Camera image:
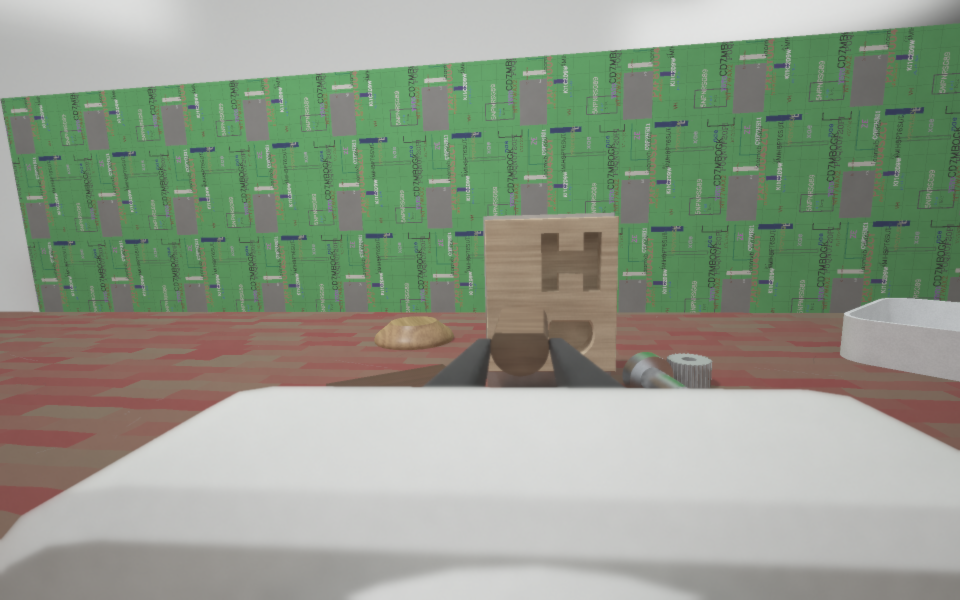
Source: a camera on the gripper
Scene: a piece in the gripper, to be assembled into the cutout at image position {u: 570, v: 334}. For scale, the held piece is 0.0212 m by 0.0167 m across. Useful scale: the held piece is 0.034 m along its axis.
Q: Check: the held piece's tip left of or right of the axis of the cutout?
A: Left
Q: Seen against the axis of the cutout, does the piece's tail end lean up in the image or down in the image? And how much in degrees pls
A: Down, 4°
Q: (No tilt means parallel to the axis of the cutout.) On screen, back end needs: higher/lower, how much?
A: Higher, 4°
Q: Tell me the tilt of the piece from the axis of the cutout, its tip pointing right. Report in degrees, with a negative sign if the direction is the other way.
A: 3
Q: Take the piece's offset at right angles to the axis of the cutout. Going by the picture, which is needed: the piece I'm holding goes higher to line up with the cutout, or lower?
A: lower
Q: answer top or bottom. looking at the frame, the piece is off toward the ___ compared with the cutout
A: top
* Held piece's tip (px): x=523, y=322
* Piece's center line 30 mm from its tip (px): x=519, y=345
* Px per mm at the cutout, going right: 2.1
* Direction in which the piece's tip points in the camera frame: [0.13, -0.23, 0.96]
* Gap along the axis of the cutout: 27.2 mm
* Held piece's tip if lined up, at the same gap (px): x=578, y=349
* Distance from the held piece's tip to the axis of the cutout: 26.6 mm
